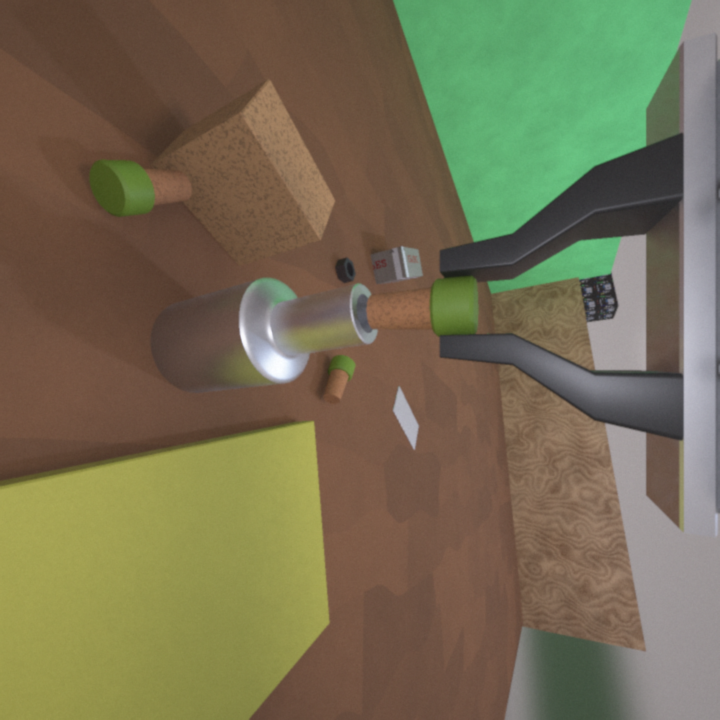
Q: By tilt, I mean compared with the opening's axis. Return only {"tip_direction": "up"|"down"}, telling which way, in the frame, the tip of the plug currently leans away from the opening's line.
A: {"tip_direction": "up"}

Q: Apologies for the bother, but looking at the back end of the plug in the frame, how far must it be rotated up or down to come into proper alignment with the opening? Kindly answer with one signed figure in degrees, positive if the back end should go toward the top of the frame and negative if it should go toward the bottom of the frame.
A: +7°

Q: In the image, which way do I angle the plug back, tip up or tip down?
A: Tip down
